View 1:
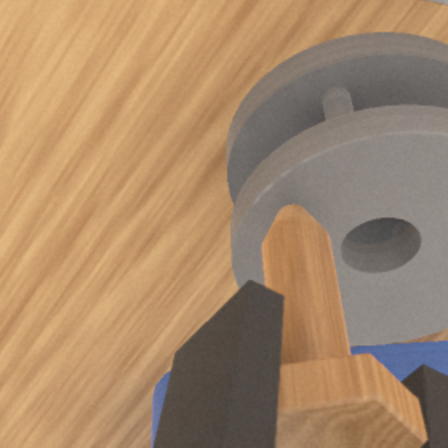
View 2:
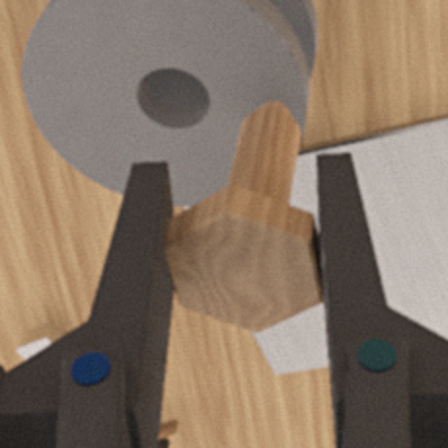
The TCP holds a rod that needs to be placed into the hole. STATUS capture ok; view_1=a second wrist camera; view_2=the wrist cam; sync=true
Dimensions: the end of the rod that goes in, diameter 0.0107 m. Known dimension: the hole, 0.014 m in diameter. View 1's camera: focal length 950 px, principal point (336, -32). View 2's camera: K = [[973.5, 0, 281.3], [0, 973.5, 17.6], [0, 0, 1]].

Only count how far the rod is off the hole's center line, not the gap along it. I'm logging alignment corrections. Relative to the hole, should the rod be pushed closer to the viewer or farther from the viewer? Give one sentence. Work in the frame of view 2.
It should be pushed farther from the viewer.
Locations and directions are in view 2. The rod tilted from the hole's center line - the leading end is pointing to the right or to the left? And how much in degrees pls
0°
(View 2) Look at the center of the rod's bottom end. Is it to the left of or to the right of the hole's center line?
Right
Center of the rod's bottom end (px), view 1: (291, 214)
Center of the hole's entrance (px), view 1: (381, 245)
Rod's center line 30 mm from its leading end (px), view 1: (315, 384)
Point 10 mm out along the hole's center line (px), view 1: (391, 295)
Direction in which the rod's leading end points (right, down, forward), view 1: [-0.15, -0.54, 0.83]
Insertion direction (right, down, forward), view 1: [-0.13, -0.55, 0.82]
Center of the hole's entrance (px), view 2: (173, 98)
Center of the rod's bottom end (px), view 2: (275, 110)
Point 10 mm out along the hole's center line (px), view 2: (161, 132)
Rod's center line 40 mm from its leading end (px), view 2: (242, 276)
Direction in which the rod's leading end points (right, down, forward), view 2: [0.12, -0.54, 0.84]
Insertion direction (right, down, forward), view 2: [0.11, -0.52, 0.85]
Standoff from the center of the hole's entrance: 1.8 mm
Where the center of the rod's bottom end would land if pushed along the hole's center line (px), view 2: (276, 104)
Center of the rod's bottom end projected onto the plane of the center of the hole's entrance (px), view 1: (290, 205)
